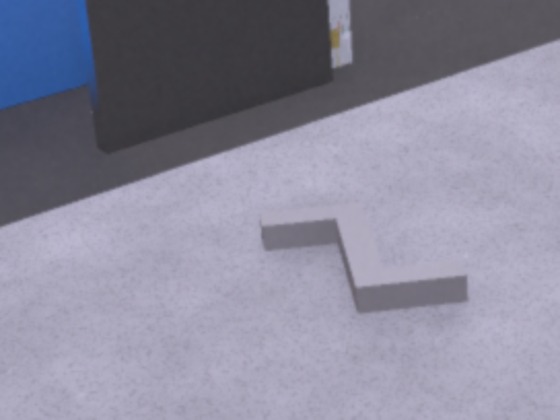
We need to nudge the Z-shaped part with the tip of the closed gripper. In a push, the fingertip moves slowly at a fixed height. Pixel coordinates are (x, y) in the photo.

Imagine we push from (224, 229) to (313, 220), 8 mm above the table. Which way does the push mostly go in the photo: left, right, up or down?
right

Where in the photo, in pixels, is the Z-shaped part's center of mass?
(359, 255)

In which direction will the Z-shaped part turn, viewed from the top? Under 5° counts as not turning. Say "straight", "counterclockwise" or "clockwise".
clockwise
